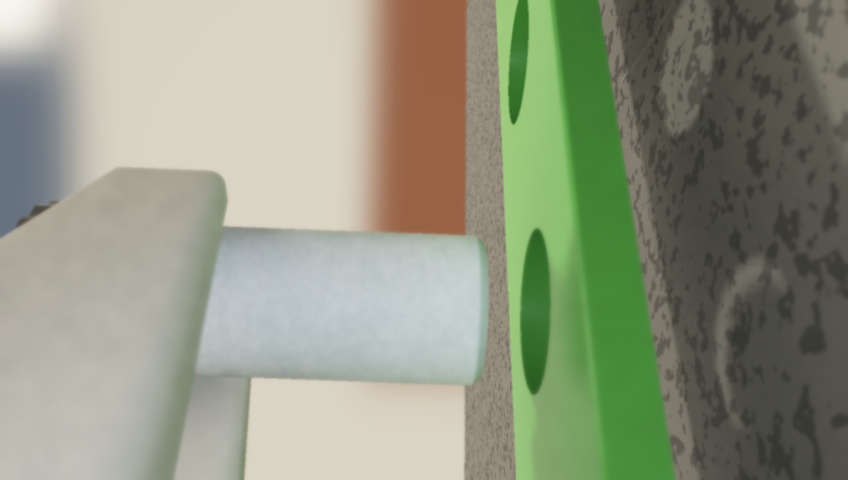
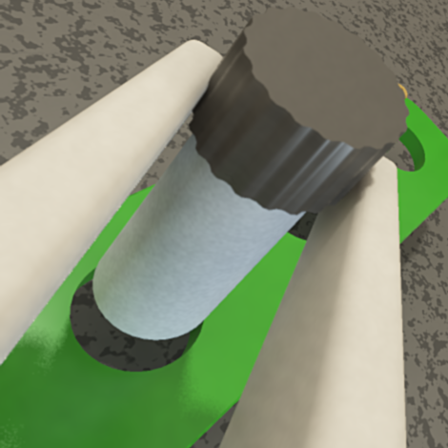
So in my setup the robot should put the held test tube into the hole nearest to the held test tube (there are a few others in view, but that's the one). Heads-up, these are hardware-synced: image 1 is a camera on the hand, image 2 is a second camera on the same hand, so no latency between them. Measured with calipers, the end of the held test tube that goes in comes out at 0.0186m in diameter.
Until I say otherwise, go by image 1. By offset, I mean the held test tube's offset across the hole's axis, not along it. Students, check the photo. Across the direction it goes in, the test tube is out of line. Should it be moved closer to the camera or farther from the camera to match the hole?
Closer
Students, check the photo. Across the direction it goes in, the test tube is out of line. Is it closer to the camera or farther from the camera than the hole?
Farther
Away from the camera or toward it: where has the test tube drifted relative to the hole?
Away from it
